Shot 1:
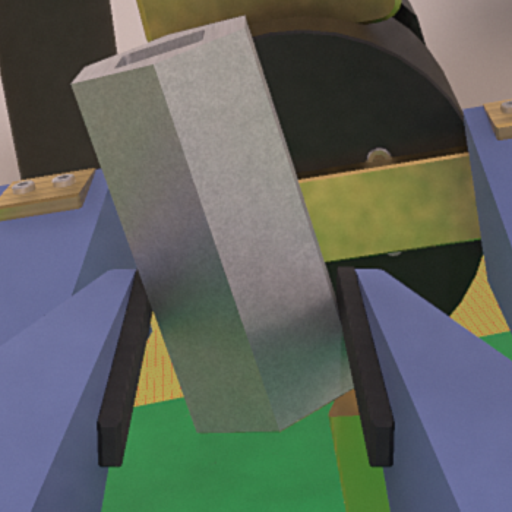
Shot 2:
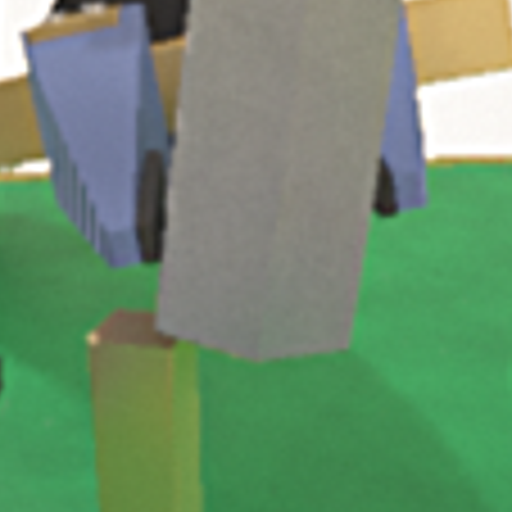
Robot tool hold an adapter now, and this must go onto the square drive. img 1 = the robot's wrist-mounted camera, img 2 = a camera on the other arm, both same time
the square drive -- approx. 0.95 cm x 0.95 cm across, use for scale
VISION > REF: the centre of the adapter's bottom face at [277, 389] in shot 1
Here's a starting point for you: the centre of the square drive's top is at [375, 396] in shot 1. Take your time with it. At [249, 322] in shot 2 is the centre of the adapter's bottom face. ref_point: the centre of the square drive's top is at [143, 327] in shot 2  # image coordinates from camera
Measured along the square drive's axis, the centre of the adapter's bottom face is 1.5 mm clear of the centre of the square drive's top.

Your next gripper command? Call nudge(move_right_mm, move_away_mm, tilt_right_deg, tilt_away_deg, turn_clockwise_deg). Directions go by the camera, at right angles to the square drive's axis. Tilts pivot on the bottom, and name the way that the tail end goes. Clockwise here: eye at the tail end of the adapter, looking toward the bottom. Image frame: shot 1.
nudge(11.0, -3.2, 8, 2, 16)
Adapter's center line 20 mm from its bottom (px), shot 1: [224, 233]
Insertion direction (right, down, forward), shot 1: [0.18, 0.97, 0.19]
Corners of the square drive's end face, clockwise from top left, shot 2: [115, 308], [198, 315], [173, 348], [85, 340]
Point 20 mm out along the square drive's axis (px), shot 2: [136, 142]
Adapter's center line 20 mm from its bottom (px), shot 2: [274, 132]
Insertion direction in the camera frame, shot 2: [0.00, 0.95, 0.30]
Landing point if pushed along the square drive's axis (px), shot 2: [249, 336]
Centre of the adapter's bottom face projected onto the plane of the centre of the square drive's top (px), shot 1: [279, 401]
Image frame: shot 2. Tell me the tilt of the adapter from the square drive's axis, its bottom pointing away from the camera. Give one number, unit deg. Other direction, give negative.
-2
